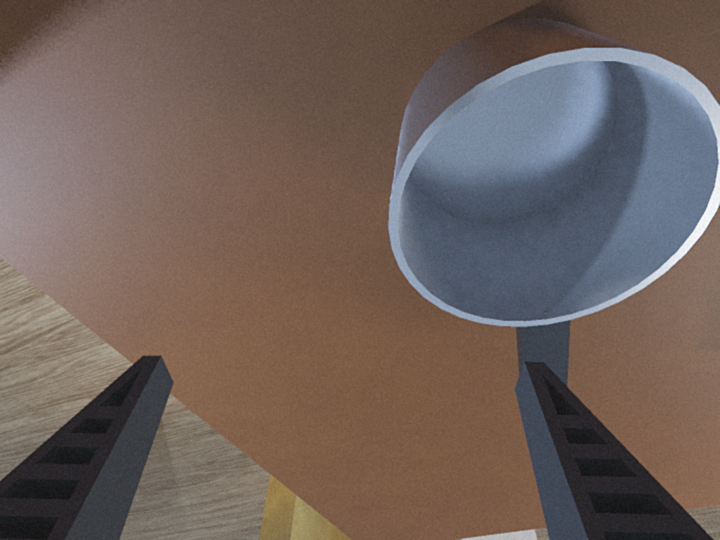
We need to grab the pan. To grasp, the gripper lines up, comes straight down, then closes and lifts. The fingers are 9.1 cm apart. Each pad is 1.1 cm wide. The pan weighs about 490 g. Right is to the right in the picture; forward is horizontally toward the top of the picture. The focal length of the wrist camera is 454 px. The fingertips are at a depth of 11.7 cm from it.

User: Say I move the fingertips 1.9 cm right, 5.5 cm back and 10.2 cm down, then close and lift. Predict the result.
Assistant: A finger hits the pan on the way in.

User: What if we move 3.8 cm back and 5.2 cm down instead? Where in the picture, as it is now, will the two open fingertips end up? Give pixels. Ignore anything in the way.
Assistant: (238, 321) and (466, 325)

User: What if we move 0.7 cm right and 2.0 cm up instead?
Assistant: (168, 444) and (574, 453)

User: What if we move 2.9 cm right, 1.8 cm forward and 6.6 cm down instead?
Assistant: (305, 180) and (573, 182)

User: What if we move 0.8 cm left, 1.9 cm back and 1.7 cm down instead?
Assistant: (177, 360) and (465, 365)

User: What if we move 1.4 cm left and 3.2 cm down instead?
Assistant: (157, 285) and (448, 289)

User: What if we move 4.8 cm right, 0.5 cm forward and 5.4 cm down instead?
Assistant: (358, 233) and (629, 236)

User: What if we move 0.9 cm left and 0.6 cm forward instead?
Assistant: (127, 355) and (490, 361)

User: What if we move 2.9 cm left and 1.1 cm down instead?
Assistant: (80, 335) and (405, 340)
